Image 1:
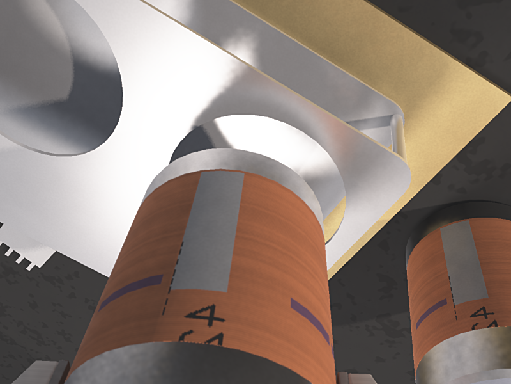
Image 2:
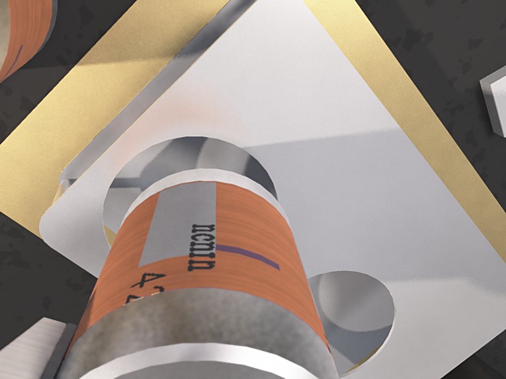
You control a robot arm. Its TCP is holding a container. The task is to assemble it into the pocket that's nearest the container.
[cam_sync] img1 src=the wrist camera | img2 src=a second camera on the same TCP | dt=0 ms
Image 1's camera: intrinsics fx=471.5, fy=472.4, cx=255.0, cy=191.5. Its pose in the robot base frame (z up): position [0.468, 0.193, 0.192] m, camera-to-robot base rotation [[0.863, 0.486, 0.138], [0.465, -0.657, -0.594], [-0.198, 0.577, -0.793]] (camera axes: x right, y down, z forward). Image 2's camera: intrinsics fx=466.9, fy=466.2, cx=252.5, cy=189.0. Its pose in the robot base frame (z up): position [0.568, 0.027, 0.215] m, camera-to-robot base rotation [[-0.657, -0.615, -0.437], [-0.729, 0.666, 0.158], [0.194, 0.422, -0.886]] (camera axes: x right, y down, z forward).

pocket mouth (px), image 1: (253, 197)
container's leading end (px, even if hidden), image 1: (232, 222)
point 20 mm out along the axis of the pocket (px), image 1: (242, 231)
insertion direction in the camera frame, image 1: [0.20, -0.58, 0.79]
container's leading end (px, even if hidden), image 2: (207, 247)
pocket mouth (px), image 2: (193, 219)
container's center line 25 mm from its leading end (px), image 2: (205, 285)
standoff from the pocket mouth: 17.7 mm
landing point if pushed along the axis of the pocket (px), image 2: (202, 224)
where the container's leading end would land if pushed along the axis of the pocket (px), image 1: (243, 193)

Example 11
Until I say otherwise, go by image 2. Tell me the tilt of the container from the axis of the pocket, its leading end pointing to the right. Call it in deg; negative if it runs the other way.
7

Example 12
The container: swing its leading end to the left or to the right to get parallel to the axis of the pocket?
left

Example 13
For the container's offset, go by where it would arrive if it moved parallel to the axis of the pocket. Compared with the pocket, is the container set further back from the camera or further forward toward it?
Further back

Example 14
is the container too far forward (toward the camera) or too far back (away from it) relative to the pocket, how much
too far back, 3.0 mm

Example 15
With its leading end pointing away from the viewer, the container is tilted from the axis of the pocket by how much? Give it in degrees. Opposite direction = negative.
4

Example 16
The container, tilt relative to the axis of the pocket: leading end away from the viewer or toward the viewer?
away
